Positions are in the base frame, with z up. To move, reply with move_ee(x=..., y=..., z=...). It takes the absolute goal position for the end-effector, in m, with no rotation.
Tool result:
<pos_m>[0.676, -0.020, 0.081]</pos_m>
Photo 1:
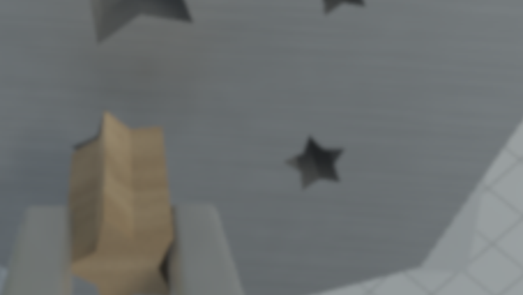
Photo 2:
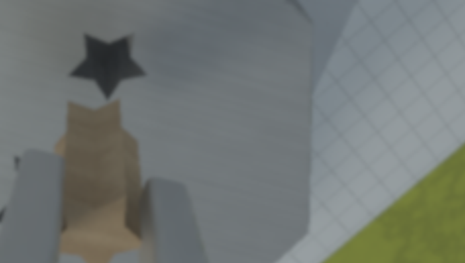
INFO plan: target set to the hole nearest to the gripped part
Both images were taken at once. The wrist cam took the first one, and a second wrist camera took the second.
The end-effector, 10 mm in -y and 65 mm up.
move_ee(x=0.676, y=-0.030, z=0.146)
